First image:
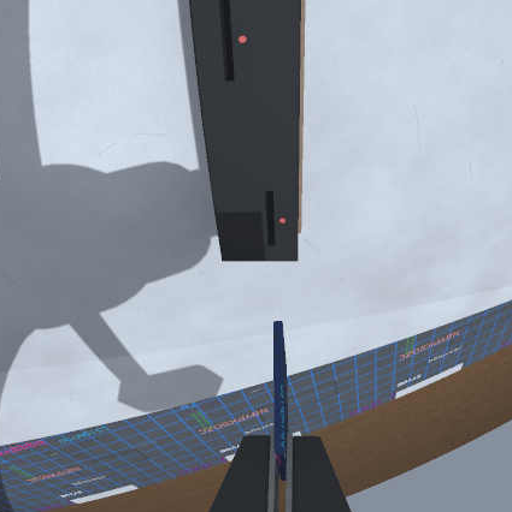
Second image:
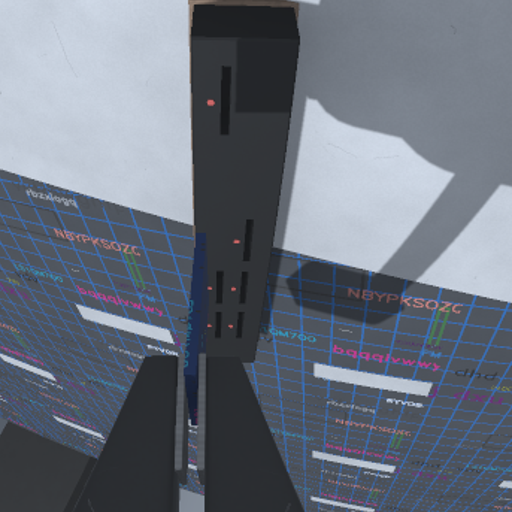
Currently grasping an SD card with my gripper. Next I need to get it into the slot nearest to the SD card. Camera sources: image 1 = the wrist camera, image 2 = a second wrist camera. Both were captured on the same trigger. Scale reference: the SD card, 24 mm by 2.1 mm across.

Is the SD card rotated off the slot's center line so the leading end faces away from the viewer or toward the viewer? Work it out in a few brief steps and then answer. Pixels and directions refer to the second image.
If it were straight, the SD card would be seen about 56° from end-on
It's seen about 52° from end-on
Its back end leans 56 - 52 = 4° toward the viewer, so its leading end points away from the viewer
So: away
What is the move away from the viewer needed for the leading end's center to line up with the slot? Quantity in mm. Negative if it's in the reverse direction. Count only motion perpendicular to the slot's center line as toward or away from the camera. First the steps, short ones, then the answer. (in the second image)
The second image: leading end at (202, 268), slot at (225, 102)
The first image: leading end at (280, 346), slot at (270, 220)
Let g be the gap along the axis, d the offset away from the second image's camera, and s the offset to the right in the second image
s ≈ -4.6 mm
In the second image it looks 35.9 mm out along the axis: 0.62 g + 0.78 d + 0.02 s = 35.9
In the first image it looks 31.7 mm out along the axis: 0.65 g - 0.75 d + 0.05 s = 31.7
Solving: g = 53.4 mm, d = 3.7 mm
So: -3.7
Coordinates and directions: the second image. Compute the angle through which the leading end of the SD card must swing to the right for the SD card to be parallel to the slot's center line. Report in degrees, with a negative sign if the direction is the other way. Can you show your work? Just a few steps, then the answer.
Leading end at (202, 268)
30 mm back along its center line: (193, 393)
If it were straight, that would be at (198, 397)
The difference has a component of 4.1 px to the left
At about 5.37 px/mm, that's 4.1 / 5.37 = 0.8 mm
Its back end leans asin(0.8 / 30) = 2° that way, so its leading end points to the right
So: -2
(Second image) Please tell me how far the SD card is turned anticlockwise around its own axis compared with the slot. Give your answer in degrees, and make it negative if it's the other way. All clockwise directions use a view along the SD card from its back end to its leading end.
2
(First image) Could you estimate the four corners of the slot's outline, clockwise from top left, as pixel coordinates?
(265, 191), (273, 191), (275, 245), (267, 246)
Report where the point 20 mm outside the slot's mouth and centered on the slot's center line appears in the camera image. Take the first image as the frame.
(268, 262)
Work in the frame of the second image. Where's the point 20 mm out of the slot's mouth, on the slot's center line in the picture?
(225, 151)
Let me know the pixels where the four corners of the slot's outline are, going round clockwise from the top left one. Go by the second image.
(221, 66), (231, 66), (229, 135), (220, 134)
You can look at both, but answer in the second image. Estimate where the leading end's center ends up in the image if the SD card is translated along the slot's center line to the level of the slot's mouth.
(209, 111)
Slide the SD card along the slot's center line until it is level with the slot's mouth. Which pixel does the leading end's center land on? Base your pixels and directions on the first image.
(283, 211)
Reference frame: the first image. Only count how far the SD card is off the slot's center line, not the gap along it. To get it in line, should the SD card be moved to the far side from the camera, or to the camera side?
To the far side from the camera, 3.8 mm.
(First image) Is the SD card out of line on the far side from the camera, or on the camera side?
On the camera side, 3.8 mm.
